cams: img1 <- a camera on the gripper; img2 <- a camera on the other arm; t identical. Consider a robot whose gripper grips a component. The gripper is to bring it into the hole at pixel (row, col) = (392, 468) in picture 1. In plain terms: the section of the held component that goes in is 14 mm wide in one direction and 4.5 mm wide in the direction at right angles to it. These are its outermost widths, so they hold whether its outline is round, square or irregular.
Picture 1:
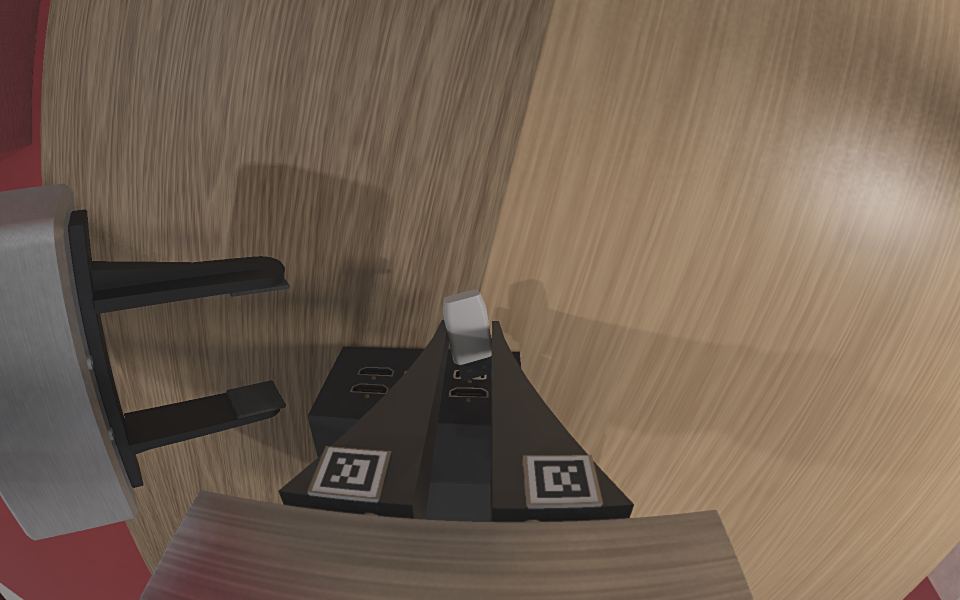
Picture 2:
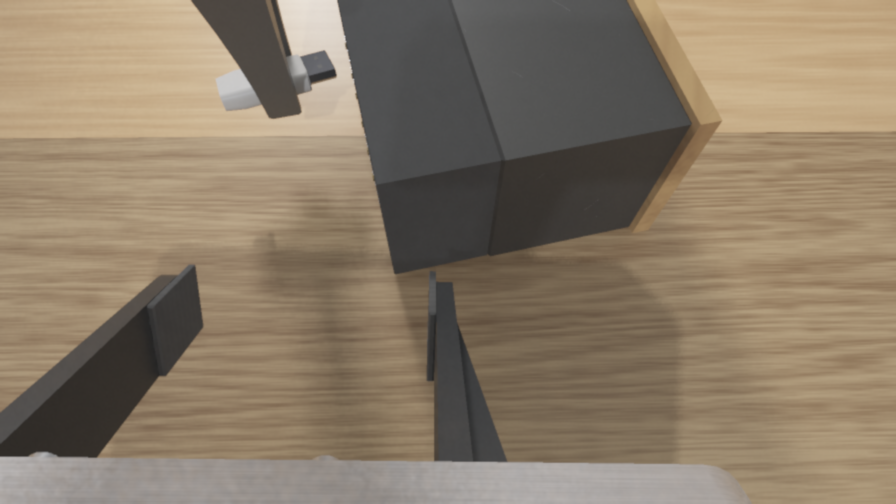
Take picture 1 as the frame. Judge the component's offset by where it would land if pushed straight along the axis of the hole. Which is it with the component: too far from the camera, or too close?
Too far from the camera, 5 mm.

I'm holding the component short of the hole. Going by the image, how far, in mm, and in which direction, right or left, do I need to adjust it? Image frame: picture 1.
3 mm, left

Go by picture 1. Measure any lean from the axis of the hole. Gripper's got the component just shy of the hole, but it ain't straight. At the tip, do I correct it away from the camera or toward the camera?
Toward

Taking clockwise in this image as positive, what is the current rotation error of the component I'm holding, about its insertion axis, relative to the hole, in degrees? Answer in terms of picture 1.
-17°

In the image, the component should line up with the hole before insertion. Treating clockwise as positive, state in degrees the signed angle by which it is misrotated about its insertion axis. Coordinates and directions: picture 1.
-17°

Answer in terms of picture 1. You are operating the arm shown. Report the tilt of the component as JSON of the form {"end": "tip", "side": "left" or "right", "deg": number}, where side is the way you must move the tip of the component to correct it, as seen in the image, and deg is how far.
{"end": "tip", "side": "left", "deg": 9}

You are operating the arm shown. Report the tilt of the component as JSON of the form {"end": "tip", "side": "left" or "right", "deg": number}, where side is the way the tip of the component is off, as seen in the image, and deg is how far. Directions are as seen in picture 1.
{"end": "tip", "side": "right", "deg": 9}
